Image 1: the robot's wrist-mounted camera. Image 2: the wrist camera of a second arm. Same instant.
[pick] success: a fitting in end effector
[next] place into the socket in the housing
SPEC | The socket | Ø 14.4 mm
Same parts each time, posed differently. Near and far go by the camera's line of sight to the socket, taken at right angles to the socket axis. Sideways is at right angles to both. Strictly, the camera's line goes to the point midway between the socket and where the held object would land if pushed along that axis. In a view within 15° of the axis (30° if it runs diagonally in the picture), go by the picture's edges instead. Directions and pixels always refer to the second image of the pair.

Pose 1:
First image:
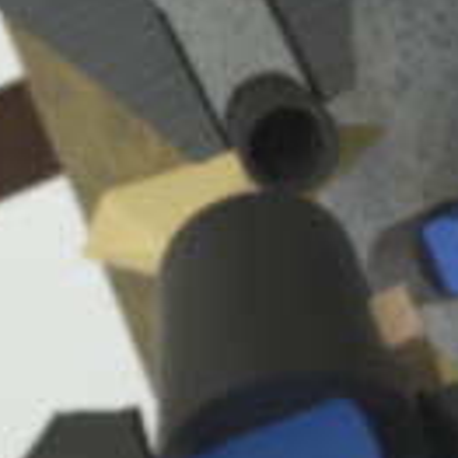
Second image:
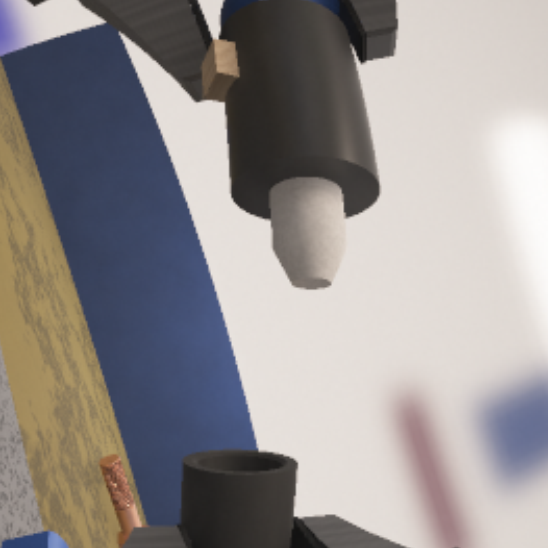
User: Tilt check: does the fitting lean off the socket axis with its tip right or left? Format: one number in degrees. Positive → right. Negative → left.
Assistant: -1
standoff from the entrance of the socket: 29 mm

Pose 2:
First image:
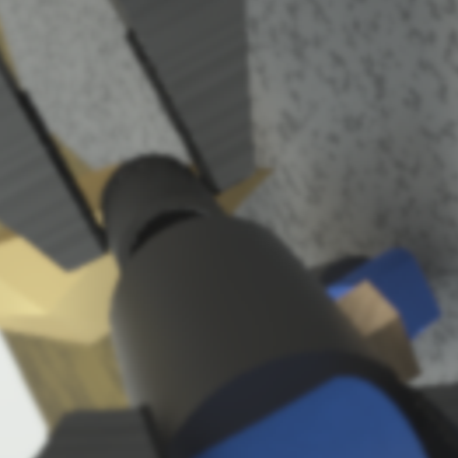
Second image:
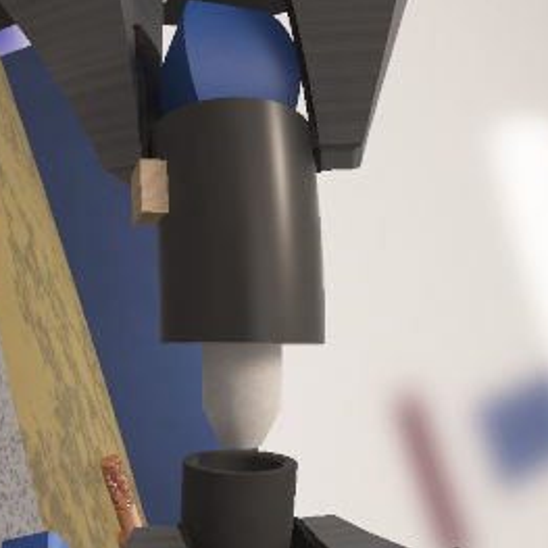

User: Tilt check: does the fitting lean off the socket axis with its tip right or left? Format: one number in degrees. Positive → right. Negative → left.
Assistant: 0

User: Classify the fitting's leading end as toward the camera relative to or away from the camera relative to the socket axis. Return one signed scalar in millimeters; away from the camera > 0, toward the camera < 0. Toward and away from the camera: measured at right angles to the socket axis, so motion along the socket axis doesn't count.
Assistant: 0
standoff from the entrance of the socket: 3 mm
